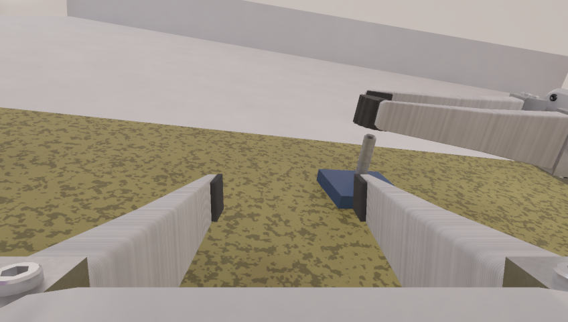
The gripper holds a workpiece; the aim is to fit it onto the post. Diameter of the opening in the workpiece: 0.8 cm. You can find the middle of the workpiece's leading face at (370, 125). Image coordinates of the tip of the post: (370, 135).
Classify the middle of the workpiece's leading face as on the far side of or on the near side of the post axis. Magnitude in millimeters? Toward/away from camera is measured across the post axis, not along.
Hard to tell from this view: somewhere between 3 mm to the near side and 7 mm to the far side. I'd look again from closer, or from another side.
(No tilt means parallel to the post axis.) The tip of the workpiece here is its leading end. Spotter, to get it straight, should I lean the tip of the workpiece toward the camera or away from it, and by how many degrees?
Away from the camera, 4°
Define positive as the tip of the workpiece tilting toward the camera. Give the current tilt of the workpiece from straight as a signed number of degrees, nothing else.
4
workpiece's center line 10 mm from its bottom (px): (375, 110)
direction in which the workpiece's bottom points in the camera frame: [-0.20, 0.93, 0.31]
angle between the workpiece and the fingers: 87°
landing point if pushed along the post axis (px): (368, 134)
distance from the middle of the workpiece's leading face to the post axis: 2 mm
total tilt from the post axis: 4°
